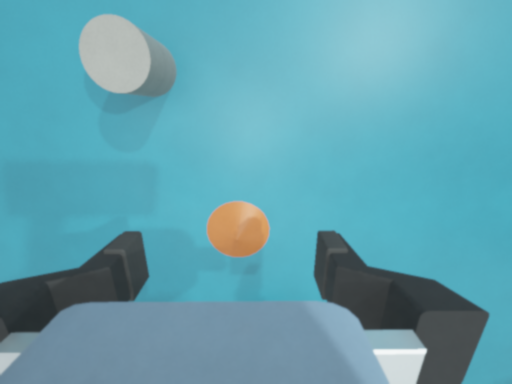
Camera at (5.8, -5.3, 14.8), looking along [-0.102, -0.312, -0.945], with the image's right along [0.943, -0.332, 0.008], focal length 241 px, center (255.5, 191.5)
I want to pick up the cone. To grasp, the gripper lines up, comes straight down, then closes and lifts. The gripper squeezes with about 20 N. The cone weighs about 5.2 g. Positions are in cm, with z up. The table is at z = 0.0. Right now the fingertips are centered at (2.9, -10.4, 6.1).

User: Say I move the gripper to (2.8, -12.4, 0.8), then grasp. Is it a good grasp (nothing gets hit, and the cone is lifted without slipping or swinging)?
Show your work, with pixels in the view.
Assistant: Open fingertips: (192, 234) and (301, 233)
Their height above the table: 0.8 cm
Way in: clear.
The fingers overlap it by 0.4 cm from their tips.
They meet a corner or a slope.
That's too steep for friction to hold.
Answer: No

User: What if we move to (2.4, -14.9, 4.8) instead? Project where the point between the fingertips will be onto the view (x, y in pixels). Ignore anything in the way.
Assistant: (254, 312)
